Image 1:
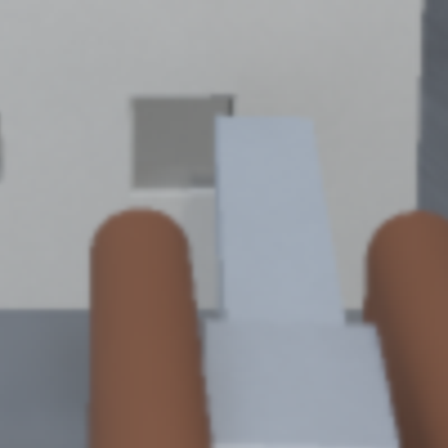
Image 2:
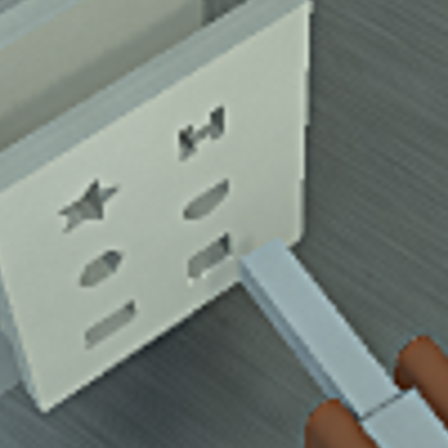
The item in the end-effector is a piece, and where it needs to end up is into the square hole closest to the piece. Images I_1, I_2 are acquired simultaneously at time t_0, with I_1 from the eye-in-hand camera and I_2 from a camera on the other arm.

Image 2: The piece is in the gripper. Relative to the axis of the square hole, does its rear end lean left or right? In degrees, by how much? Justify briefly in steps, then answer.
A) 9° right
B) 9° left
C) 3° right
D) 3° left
Tip at x=259, y=258
30 mm back along its center line: x=373, y=407
If it were straight, that would be at x=381, y=401
The difference has a component of 9.7 px left
At about 6.75 px/mm, that's 9.7 / 6.75 = 1.4 mm
Its rear end leans asin(1.4 / 30) = 3° that way, so its tip points right
Final answer: D
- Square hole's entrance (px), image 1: x=183, y=145
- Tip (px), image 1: x=262, y=160
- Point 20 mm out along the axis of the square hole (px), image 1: x=198, y=270
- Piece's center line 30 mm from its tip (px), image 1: x=283, y=376
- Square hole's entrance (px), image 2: x=210, y=258
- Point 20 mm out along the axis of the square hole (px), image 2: x=288, y=351
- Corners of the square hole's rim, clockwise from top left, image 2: x=189, y=260, x=229, y=233, x=230, y=256, x=191, y=283
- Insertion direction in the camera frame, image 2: [-0.58, -0.67, 0.45]
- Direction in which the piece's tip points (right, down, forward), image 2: [-0.54, -0.70, 0.47]
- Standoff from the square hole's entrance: 5.1 mm
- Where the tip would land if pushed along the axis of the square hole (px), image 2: x=239, y=235
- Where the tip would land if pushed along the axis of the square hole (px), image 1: x=256, y=131
